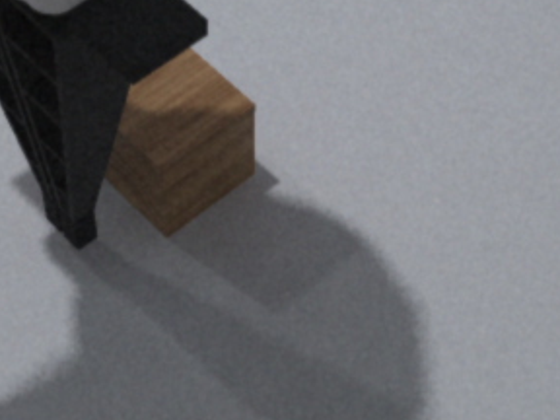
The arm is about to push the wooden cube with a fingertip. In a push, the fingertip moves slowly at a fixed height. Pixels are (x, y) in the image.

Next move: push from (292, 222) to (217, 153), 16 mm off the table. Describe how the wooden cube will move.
It slides, and turns counterclockwise by about 5° (seen from above).
